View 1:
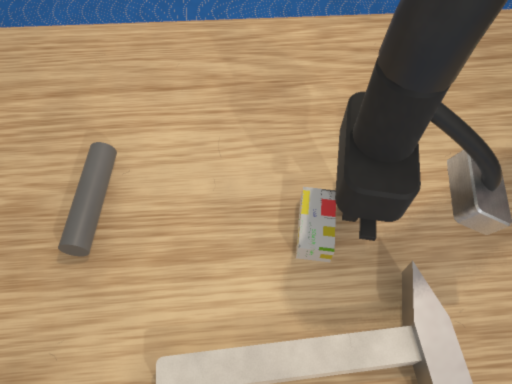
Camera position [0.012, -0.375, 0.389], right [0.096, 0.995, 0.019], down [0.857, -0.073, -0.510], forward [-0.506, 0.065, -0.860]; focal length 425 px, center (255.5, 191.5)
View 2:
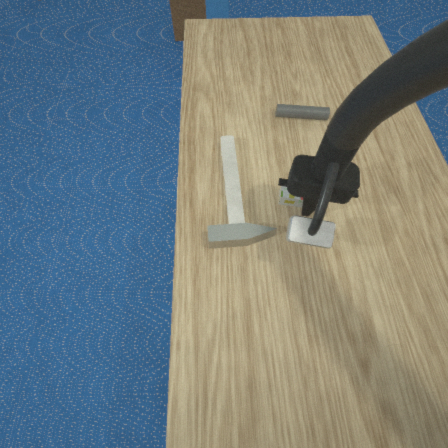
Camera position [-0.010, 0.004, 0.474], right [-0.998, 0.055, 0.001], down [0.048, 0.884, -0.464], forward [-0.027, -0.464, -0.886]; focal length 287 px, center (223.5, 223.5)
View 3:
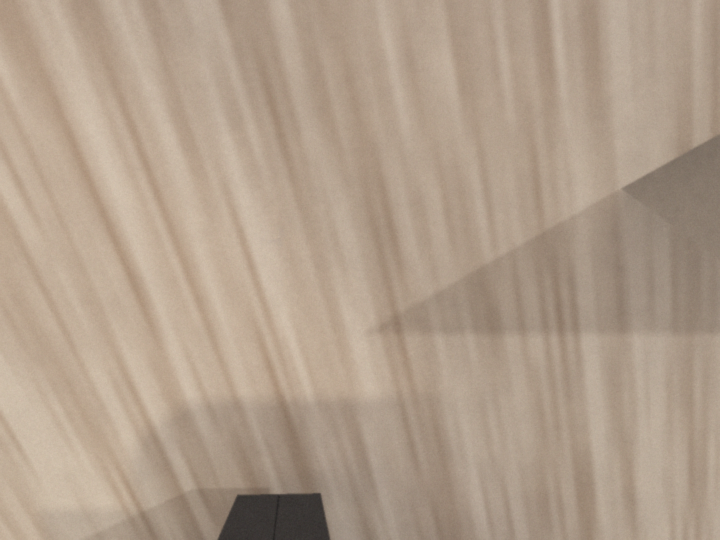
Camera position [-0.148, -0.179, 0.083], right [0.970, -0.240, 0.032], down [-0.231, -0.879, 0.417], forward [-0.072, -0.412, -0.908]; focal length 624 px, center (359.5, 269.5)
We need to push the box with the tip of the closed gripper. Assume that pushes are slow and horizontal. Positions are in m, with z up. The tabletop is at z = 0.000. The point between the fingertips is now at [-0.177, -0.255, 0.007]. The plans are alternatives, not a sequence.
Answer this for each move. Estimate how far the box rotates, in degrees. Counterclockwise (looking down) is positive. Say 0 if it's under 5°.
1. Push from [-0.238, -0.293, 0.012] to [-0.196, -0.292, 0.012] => 0
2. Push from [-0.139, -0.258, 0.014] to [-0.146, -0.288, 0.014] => -20
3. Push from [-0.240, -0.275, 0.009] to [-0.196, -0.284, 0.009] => 0
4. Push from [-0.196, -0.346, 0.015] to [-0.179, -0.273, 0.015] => -47
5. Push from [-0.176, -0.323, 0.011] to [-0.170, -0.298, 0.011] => 0
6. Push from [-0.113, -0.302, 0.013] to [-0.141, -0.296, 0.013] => 0
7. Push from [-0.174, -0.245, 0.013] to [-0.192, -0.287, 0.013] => 34
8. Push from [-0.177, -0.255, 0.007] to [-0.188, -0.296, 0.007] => 43
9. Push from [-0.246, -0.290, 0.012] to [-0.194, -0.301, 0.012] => 8
